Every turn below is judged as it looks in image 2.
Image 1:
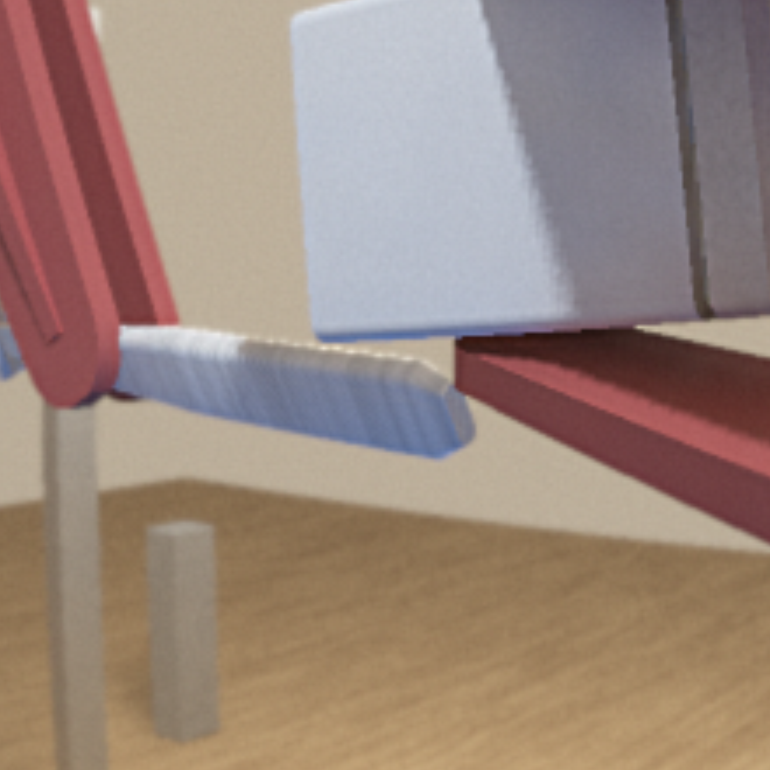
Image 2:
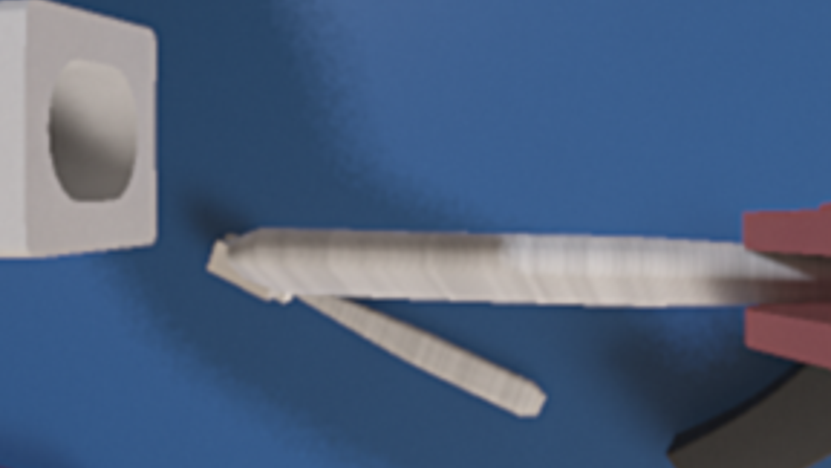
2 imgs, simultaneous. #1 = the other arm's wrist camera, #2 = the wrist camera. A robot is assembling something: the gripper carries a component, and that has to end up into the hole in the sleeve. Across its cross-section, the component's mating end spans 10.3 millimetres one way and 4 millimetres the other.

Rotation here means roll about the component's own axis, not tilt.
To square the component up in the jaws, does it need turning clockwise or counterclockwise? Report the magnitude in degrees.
counterclockwise, 25°
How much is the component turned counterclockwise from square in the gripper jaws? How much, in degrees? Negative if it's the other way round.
-25
